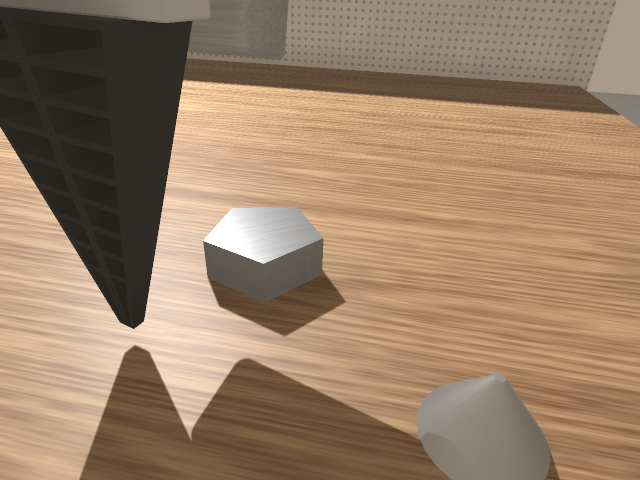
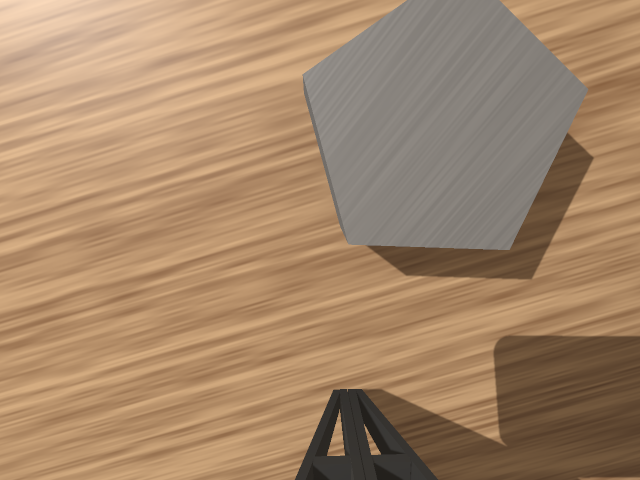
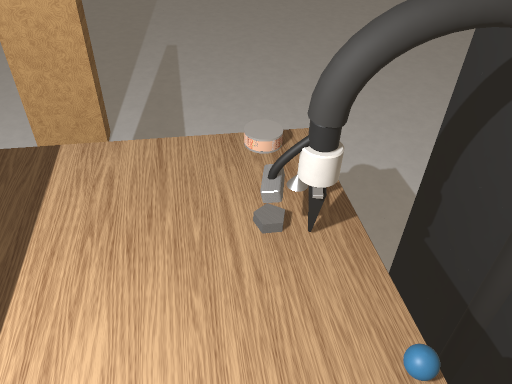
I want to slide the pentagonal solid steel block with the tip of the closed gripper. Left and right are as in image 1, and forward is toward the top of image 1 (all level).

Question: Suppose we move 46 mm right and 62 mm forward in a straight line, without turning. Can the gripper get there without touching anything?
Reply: No
